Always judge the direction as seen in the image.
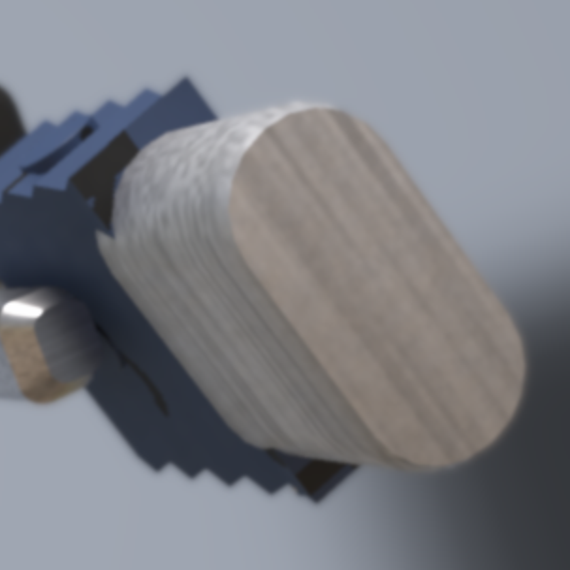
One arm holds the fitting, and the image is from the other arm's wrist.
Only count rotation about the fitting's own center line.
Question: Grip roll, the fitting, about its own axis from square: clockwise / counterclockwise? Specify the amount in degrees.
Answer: 17° counterclockwise
